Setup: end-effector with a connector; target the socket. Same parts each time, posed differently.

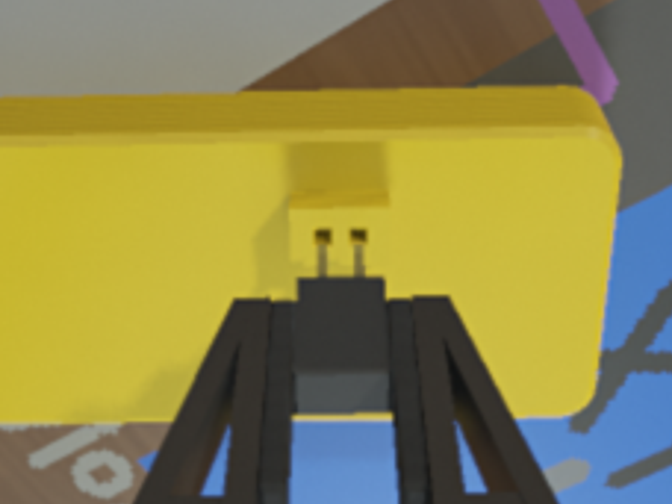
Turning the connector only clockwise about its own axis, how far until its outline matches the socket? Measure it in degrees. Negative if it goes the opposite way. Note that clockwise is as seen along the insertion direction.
0

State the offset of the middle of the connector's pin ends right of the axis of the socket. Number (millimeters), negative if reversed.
0.0

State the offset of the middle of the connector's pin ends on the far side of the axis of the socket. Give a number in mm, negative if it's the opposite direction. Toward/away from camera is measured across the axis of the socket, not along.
0.0

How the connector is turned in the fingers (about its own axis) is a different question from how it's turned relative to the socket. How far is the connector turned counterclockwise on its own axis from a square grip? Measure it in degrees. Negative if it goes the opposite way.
0

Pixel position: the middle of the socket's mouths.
(340, 237)

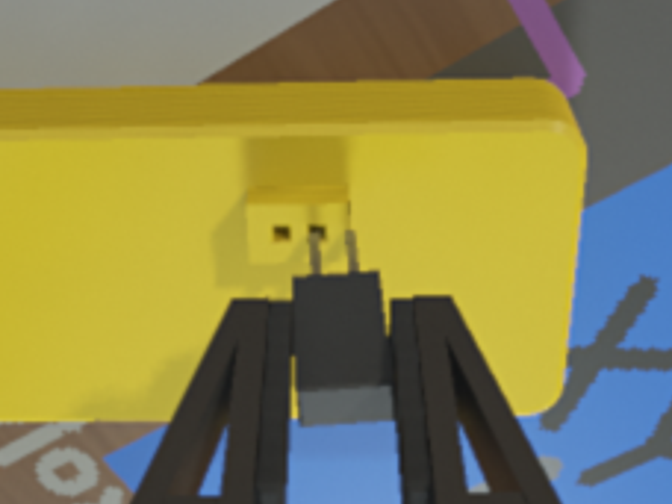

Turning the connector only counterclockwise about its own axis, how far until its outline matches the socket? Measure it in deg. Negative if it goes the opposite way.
-2

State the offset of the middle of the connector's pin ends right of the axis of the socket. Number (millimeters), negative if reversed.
3.2

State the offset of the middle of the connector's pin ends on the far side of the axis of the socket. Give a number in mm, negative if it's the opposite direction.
-0.1

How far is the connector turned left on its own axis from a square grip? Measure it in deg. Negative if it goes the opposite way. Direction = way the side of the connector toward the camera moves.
2

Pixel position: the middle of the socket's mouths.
(298, 234)

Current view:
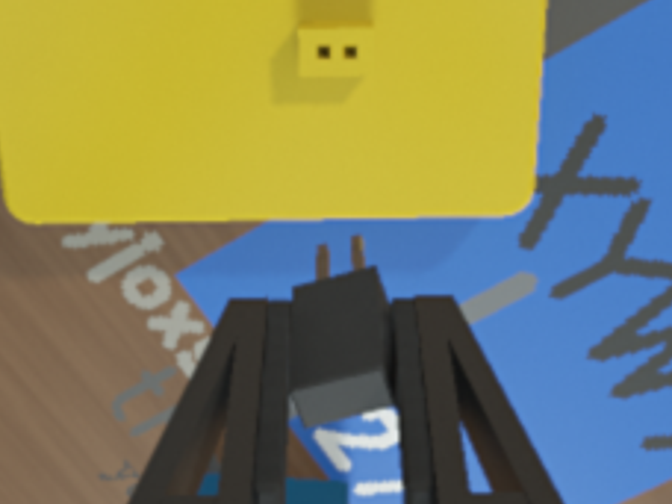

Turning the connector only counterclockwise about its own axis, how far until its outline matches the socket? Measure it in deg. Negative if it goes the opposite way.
-16

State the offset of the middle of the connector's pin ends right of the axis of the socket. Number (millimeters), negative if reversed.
0.2

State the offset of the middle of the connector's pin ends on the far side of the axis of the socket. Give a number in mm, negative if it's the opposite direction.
4.1

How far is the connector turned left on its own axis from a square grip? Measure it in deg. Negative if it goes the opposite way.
16

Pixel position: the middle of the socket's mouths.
(336, 52)

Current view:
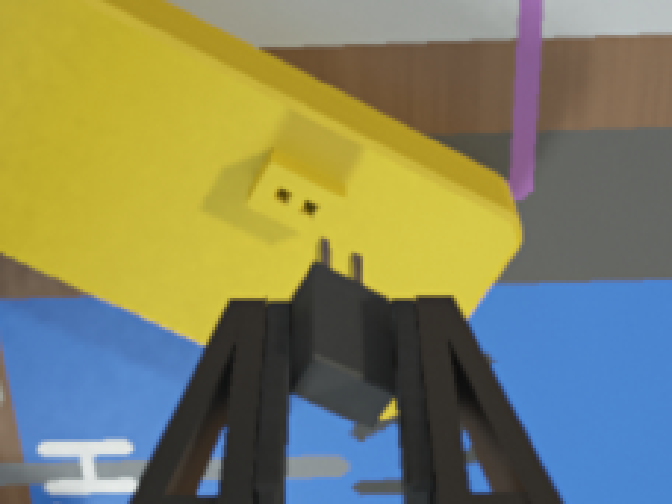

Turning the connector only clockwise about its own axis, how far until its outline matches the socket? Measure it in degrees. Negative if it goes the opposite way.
-1

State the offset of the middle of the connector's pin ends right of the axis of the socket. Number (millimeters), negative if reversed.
4.7

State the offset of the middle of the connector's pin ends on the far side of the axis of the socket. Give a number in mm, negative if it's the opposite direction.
-6.8

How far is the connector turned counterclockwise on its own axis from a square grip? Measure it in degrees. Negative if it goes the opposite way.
-31

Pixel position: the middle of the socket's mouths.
(295, 202)

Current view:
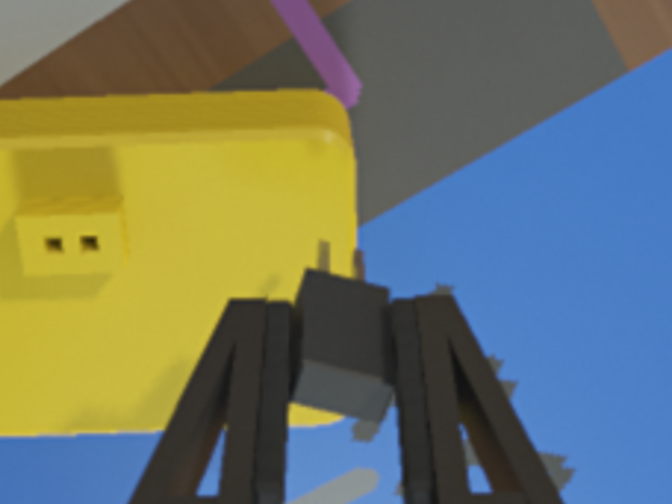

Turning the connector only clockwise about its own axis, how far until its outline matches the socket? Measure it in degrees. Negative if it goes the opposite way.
-17

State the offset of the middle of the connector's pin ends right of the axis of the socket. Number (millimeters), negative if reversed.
26.1

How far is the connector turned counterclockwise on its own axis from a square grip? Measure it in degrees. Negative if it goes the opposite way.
-17

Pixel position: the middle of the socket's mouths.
(70, 245)

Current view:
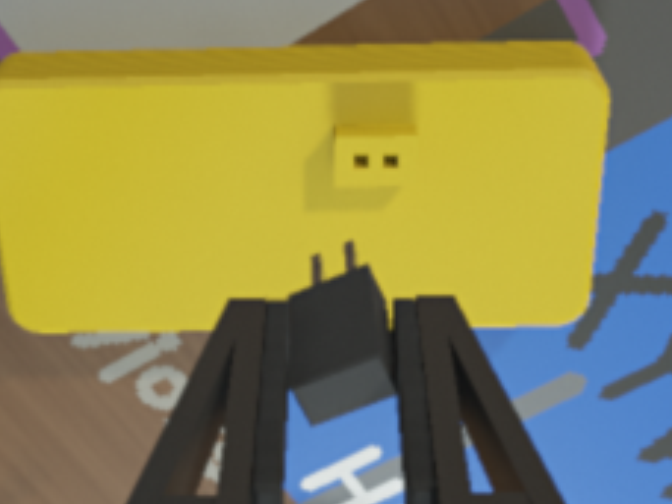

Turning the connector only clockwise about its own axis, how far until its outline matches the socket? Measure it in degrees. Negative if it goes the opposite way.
23

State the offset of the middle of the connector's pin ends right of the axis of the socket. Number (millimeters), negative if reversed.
-5.0

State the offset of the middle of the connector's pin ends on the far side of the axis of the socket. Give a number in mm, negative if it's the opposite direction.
-3.4

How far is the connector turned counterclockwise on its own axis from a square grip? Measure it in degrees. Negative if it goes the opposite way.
23

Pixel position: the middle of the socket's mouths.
(376, 161)

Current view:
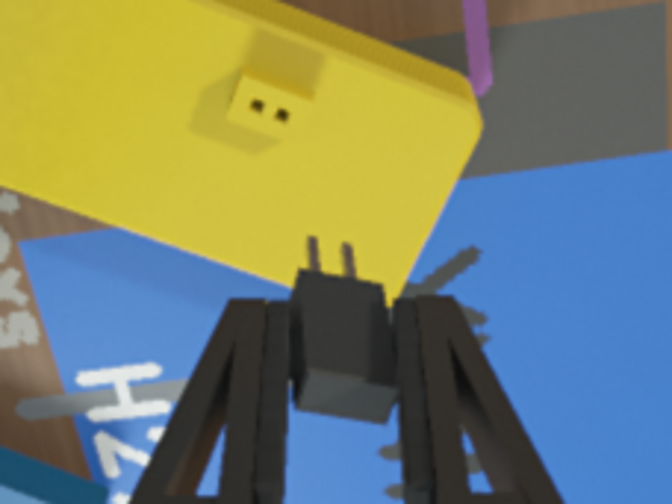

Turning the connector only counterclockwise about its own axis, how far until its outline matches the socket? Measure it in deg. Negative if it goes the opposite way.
-8

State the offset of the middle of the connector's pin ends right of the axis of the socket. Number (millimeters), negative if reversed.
7.2

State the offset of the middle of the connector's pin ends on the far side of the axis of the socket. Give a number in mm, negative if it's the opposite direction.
-4.3

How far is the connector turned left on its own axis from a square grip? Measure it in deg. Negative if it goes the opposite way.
-16

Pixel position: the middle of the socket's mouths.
(269, 111)

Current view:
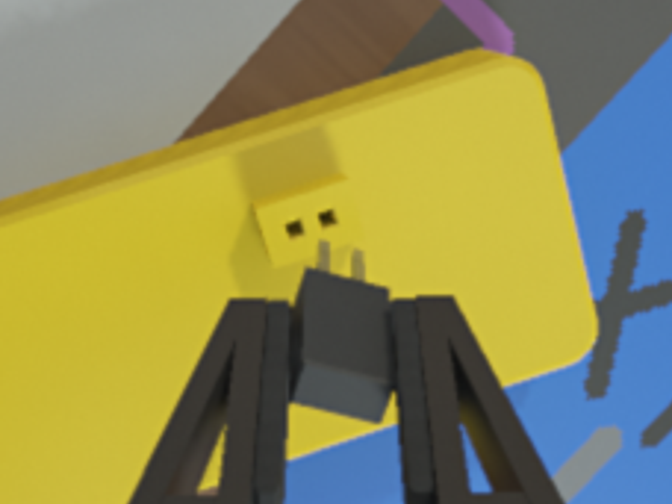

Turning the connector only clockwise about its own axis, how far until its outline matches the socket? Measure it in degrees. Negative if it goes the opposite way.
-31

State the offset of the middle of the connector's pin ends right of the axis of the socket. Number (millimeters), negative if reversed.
2.0

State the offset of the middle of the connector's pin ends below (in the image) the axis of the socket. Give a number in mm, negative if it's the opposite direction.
1.4

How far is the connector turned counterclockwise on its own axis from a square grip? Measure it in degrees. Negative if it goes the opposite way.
-18

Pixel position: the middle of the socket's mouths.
(311, 224)
